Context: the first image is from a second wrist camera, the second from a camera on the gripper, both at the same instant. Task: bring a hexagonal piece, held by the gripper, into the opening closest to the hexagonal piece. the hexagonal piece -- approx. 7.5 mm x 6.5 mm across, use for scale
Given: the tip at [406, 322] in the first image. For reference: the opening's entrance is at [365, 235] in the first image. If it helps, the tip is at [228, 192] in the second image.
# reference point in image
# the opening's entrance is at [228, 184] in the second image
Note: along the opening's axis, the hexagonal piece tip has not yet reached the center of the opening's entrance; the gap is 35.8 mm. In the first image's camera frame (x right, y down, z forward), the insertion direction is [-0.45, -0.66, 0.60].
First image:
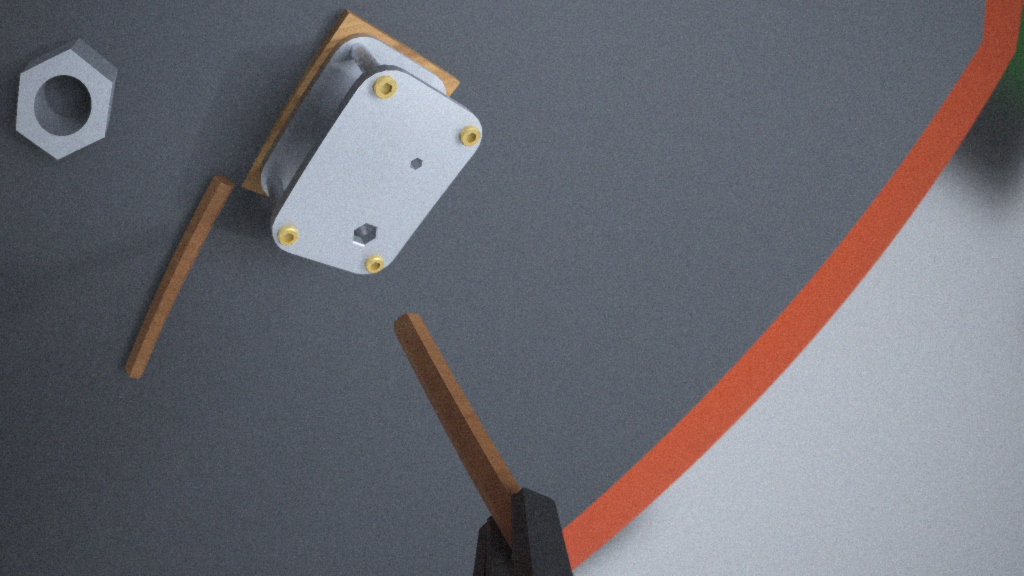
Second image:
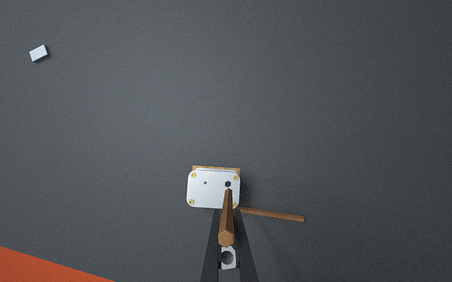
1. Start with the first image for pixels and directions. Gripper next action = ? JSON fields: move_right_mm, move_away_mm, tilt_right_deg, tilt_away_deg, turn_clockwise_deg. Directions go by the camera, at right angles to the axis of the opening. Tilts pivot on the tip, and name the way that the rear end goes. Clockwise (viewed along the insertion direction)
{"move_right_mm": 0.0, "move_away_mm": 0.0, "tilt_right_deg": -1, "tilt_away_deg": 1, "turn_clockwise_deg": 5}
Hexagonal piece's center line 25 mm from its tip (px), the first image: [447, 400]
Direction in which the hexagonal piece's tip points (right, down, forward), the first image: [-0.47, -0.63, 0.62]
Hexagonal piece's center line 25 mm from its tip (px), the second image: [228, 199]
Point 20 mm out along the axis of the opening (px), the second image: [228, 188]
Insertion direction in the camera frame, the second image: [0.00, 0.06, 1.00]
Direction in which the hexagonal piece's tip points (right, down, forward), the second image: [0.03, 0.06, 1.00]
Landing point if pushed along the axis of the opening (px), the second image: [228, 184]
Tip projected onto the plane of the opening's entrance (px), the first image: [365, 235]
